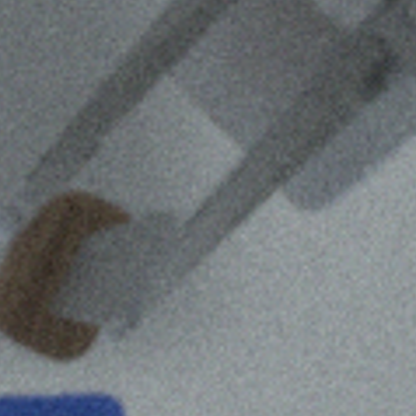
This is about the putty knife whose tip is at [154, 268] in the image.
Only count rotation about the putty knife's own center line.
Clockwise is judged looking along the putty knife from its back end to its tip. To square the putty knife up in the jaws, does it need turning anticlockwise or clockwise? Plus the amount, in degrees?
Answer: 17° anticlockwise

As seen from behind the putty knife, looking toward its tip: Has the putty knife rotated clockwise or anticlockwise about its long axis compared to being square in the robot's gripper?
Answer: Clockwise

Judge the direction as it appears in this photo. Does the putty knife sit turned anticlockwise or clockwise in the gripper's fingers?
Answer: Anticlockwise
